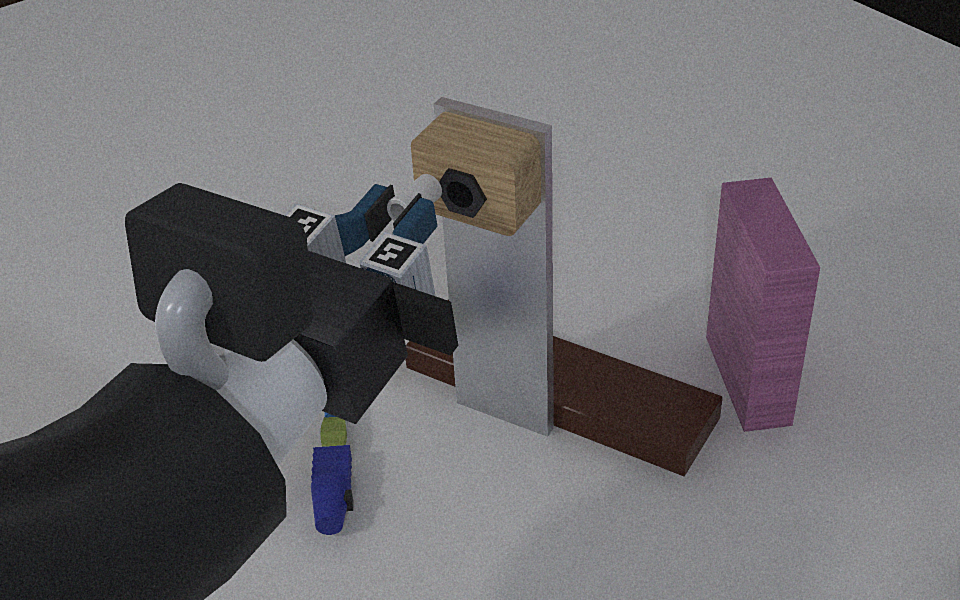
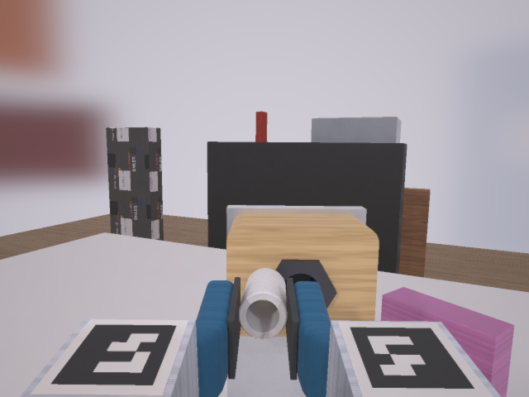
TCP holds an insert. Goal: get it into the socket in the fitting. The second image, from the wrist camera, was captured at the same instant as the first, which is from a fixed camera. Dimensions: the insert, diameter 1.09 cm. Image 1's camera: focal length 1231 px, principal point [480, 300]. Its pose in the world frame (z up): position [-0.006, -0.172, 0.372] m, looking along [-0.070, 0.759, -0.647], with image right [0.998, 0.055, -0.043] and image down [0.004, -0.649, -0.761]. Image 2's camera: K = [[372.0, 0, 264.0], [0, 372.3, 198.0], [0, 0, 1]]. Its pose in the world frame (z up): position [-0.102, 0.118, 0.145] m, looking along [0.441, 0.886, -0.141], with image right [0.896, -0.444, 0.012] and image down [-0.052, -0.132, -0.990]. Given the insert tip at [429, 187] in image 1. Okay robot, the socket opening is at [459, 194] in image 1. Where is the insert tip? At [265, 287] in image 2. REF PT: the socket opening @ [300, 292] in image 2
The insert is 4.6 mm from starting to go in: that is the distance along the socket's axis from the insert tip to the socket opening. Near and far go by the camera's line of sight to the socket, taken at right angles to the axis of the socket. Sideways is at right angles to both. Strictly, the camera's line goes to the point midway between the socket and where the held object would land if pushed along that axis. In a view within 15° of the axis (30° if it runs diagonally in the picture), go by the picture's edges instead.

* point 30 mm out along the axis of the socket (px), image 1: [418, 238]
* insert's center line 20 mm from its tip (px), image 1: [399, 211]
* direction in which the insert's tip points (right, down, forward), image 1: [0.53, -0.51, 0.68]
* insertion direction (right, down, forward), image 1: [0.49, -0.58, 0.65]
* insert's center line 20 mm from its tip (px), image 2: [262, 315]
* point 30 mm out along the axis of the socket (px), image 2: [315, 348]
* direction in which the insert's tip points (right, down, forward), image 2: [0.04, -0.07, 1.00]
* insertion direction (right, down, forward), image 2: [-0.01, -0.14, 0.99]
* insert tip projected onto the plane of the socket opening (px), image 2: [265, 281]
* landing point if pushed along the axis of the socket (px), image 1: [436, 180]
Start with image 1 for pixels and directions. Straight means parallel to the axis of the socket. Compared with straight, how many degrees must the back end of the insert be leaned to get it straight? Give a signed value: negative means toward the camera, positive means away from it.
+2°
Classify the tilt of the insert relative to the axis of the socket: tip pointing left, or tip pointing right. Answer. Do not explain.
right
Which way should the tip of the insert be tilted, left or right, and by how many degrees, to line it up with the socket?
Left, 5 degrees
